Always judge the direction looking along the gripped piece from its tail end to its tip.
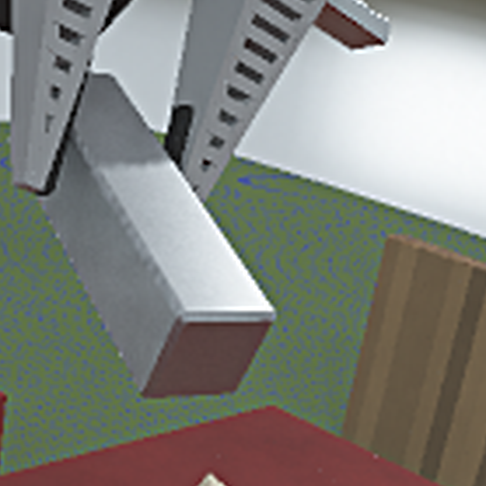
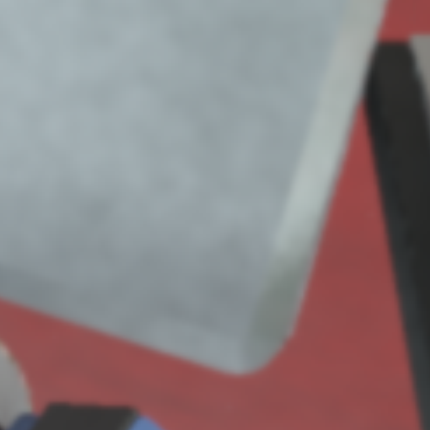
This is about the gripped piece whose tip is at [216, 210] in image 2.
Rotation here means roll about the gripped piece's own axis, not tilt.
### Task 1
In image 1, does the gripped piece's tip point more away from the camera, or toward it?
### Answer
toward

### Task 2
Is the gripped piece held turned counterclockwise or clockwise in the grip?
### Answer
clockwise

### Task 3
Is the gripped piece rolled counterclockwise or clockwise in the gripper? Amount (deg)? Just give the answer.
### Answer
17.6 degrees clockwise
